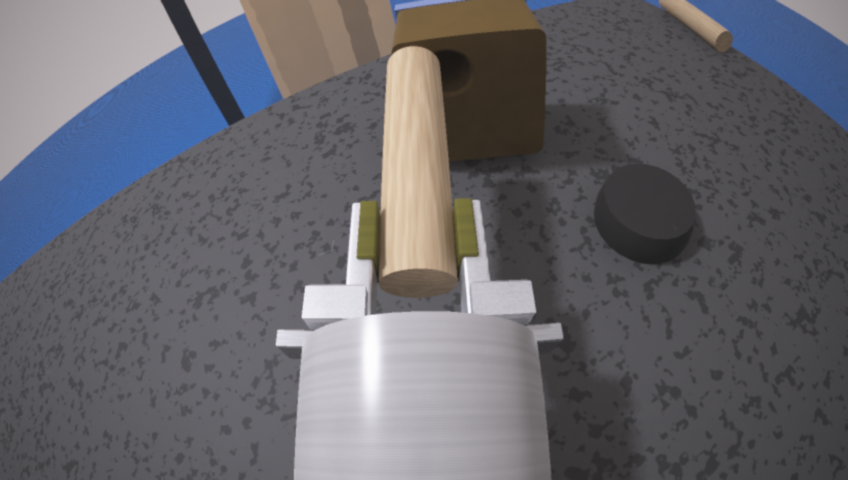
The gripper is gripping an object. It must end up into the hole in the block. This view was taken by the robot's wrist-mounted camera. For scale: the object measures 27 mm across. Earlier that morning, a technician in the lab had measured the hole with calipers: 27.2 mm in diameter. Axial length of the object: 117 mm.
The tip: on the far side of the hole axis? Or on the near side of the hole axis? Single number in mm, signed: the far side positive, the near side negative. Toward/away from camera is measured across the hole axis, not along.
-9.7
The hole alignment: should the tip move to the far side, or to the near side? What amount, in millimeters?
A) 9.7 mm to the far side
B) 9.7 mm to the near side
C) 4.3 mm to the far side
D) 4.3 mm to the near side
A
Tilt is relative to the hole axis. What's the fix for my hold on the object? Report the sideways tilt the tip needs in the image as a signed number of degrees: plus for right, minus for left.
2°
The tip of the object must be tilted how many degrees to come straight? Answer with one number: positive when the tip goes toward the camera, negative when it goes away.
-8°
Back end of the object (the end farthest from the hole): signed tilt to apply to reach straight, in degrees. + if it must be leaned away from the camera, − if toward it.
-8°
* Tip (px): (413, 67)
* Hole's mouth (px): (447, 73)
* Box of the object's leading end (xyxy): [387, 46, 439, 87]
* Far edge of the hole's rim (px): (446, 94)
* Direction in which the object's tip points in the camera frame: [-0.01, -0.88, 0.47]
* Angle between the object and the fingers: 4°
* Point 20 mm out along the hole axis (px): (448, 92)
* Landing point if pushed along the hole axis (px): (413, 59)
